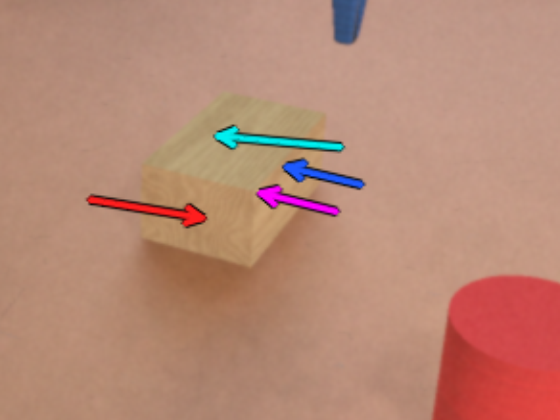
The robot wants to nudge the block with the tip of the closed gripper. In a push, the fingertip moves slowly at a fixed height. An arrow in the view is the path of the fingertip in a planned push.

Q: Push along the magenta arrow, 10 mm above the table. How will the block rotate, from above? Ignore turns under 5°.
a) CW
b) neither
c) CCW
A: b
